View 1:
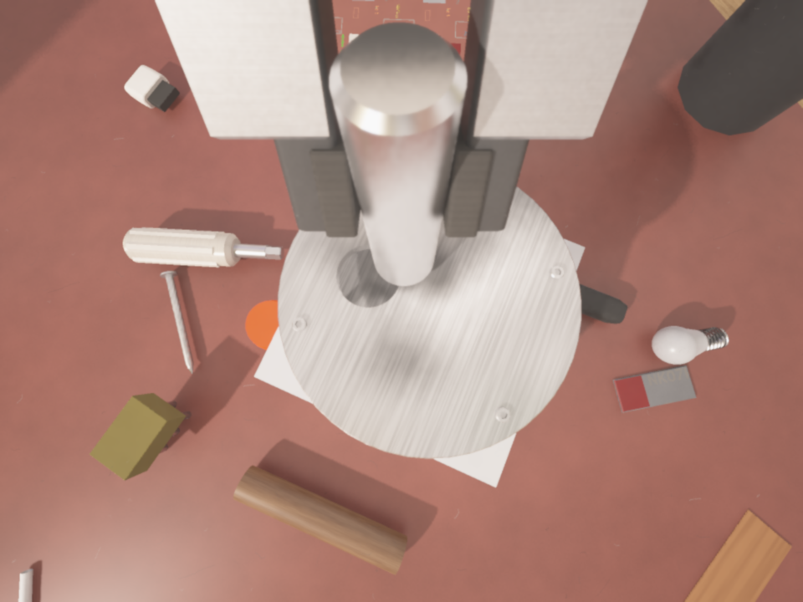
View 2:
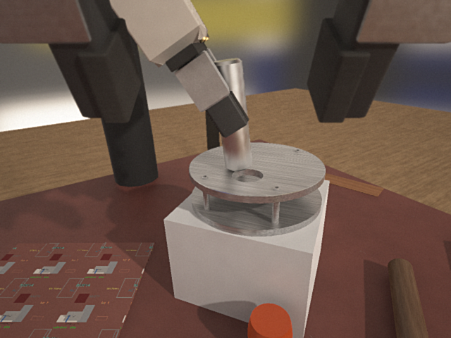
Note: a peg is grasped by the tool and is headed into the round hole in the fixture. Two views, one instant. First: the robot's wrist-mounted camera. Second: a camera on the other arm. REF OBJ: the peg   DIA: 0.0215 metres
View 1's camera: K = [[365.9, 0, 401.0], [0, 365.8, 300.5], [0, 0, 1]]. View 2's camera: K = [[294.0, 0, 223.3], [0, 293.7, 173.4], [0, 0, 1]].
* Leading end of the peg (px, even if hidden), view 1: (403, 259)
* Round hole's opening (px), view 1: (368, 275)
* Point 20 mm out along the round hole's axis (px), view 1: (362, 261)
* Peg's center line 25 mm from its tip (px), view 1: (402, 228)
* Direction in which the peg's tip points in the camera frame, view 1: [0.02, 0.26, 0.97]
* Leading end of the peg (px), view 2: (239, 166)
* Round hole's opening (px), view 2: (247, 175)
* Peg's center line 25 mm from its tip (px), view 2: (235, 136)
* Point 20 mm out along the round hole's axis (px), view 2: (247, 150)
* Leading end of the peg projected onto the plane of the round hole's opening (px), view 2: (239, 168)
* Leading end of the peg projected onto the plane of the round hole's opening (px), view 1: (403, 260)

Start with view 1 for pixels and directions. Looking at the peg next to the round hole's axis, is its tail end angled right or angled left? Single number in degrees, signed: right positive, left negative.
-1.0

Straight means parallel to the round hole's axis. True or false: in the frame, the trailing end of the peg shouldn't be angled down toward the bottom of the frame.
False

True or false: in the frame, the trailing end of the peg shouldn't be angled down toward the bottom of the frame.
False

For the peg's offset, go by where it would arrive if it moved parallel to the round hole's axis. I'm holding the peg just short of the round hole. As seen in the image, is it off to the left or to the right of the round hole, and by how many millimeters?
To the right, 13 mm

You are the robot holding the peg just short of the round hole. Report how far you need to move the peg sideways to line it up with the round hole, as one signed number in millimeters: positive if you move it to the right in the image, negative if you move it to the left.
-13 mm

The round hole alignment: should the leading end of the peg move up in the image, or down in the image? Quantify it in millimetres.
6 mm down

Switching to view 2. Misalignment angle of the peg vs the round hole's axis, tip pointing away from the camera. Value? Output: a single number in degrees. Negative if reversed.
+1.4
